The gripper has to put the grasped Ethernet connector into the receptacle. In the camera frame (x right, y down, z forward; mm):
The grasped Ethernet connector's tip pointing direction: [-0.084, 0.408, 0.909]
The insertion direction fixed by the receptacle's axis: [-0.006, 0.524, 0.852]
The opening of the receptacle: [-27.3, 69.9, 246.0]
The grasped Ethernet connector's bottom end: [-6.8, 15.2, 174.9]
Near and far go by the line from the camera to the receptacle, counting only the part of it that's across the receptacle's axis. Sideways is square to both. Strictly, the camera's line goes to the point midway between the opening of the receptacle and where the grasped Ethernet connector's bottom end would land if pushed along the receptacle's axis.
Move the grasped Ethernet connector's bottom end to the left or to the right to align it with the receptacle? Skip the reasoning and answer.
left

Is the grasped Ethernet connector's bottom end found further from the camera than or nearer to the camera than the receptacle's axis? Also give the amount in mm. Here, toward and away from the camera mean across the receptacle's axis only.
further, 4.9 mm

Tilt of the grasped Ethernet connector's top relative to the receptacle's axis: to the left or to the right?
right

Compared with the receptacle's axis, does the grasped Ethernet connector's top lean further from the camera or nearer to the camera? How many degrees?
nearer, 8°
